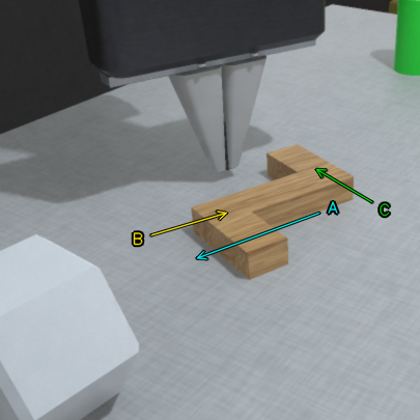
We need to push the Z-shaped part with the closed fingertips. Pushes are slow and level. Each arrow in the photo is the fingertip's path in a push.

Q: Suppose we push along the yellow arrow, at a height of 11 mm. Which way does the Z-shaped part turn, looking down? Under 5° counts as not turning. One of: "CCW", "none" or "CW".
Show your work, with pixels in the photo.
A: The push goes from [151, 235] to [226, 213].
In the photo, it goes mostly right.
The center of mass is at [276, 203]. Projected to the push's height, it's at [276, 198].
The push's line passes through the center of mass.
Pushing right, through the center of mass, slides it with almost no turn.
Answer: none
